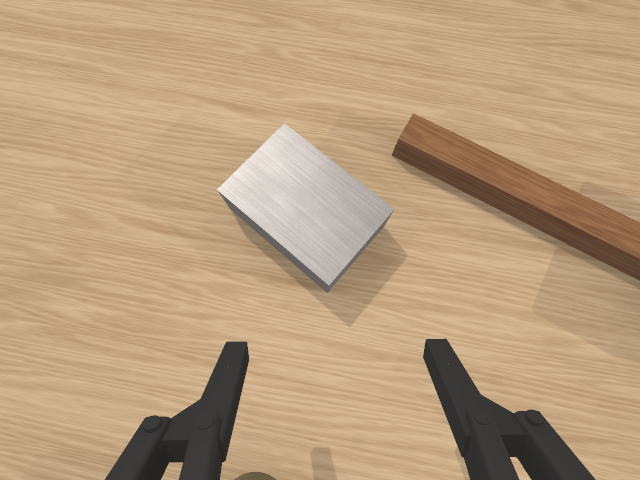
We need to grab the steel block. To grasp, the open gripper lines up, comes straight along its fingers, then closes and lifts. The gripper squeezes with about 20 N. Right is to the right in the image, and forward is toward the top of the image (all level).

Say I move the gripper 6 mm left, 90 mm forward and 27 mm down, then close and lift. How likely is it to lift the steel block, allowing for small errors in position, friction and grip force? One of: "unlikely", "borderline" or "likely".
unlikely

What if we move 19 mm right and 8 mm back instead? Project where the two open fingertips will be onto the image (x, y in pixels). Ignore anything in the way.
(297, 374) and (475, 371)

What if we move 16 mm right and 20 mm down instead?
(293, 349) and (447, 347)

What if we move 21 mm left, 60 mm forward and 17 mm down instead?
(218, 217) and (361, 215)

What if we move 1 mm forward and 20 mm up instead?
(236, 351) and (441, 348)
